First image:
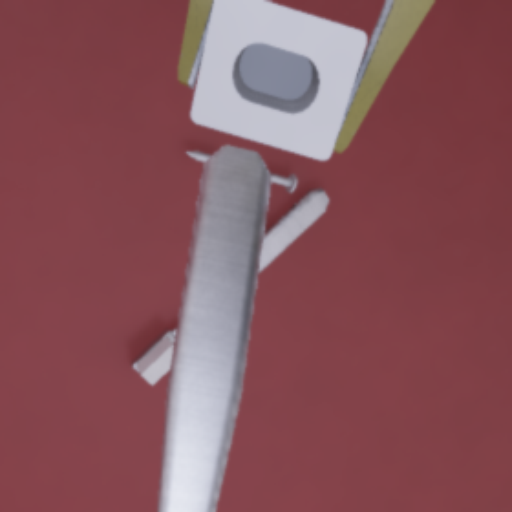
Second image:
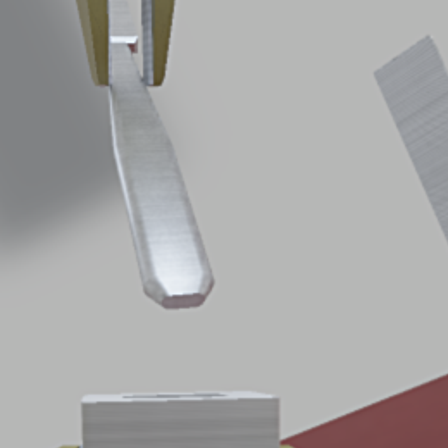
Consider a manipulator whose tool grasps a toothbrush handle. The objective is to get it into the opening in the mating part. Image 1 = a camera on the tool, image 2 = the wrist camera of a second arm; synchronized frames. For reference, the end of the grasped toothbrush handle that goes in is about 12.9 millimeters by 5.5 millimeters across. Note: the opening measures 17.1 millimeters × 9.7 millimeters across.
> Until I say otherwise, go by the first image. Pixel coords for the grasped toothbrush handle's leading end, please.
[240, 154]
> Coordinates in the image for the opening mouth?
[275, 79]
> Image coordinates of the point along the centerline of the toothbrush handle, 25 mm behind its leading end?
[221, 277]
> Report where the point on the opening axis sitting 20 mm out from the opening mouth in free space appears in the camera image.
[276, 85]
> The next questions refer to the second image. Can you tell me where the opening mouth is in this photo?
[175, 396]
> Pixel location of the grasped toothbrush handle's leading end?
[183, 301]
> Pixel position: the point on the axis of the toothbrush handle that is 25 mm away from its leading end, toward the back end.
[160, 214]
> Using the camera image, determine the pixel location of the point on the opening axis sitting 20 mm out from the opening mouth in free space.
[172, 267]
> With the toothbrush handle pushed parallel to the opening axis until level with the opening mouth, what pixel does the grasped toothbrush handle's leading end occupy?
[184, 392]
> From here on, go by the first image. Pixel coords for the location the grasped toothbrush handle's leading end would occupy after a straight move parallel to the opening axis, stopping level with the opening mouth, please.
[243, 143]
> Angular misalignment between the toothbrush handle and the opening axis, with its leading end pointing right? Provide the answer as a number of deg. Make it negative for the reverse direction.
4
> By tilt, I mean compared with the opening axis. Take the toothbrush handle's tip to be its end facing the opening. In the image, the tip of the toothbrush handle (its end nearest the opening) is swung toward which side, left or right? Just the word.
right
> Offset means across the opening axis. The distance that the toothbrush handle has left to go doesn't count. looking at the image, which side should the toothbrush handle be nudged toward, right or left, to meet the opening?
right
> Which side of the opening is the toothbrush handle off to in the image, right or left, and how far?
Left, 6 mm
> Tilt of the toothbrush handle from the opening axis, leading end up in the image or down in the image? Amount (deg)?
43° up
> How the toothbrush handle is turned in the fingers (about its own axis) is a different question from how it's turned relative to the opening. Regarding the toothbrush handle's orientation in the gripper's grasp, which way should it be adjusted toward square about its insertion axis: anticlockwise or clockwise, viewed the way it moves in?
Anticlockwise
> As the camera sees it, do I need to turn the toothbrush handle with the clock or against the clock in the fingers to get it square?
against
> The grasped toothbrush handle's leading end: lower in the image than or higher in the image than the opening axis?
Lower
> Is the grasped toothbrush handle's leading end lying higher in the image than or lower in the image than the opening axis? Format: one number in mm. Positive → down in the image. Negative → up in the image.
11
